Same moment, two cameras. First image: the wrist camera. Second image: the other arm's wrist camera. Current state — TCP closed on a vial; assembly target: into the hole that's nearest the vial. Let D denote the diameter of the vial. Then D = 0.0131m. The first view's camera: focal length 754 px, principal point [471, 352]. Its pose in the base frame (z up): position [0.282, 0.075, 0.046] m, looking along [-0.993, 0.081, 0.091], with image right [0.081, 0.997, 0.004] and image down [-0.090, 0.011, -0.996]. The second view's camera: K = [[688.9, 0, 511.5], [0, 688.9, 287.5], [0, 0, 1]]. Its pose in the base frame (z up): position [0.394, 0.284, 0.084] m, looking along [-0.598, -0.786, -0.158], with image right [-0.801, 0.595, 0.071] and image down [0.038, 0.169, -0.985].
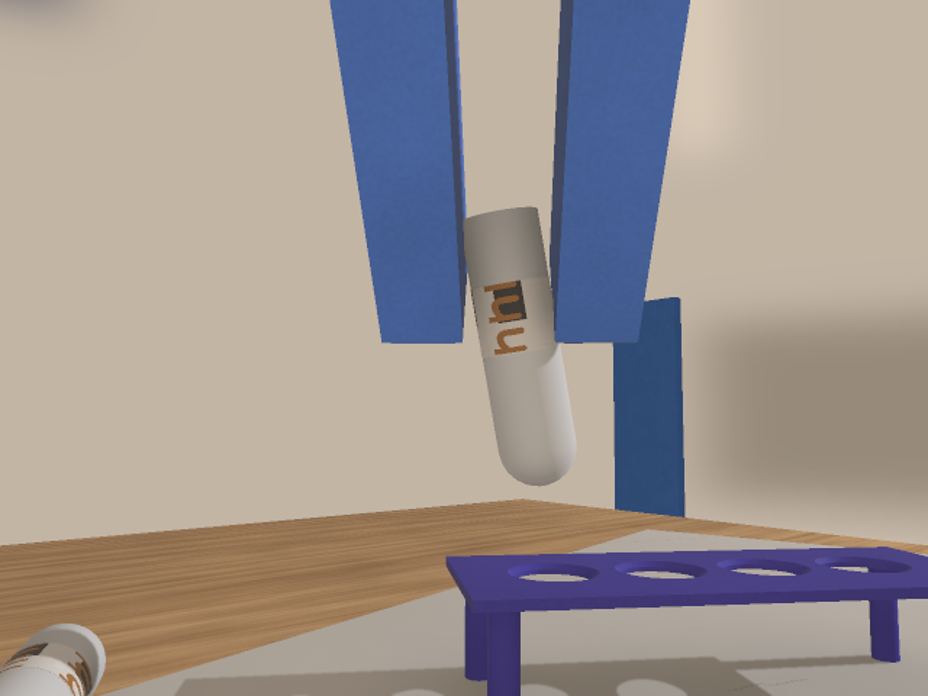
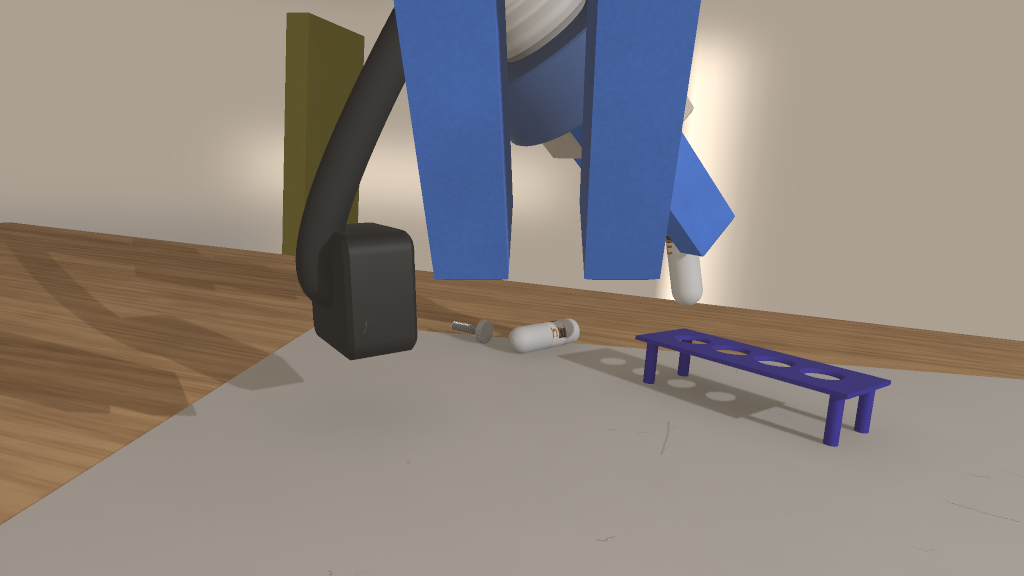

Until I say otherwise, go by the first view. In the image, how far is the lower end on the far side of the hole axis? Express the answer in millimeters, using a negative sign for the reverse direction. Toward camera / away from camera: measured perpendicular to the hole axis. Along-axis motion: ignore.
-3.2
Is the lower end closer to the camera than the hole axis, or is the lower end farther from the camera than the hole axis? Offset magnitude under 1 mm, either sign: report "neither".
Closer
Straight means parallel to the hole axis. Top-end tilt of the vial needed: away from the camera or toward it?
The top end needs tilting 8.5° away from the camera.
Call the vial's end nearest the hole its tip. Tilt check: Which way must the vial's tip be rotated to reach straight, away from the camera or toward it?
The tip must be rotated 8.5° toward the camera.
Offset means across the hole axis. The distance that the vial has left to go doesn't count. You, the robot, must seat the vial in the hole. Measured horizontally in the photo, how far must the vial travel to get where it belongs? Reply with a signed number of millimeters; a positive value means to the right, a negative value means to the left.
+1.6 mm
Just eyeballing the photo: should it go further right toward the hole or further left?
It should go further right.
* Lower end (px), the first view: [543, 484]
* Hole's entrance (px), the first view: [553, 571]
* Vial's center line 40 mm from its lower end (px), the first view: [503, 248]
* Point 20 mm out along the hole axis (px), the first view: [553, 453]
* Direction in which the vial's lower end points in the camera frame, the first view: [0.17, 0.98, 0.04]
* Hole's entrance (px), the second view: [693, 339]
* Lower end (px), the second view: [688, 305]
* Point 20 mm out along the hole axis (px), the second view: [698, 294]
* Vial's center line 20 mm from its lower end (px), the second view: [683, 259]
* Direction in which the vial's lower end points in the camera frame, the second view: [0.13, 0.99, 0.08]
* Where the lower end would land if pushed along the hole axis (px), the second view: [684, 339]
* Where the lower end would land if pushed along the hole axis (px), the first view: [543, 575]
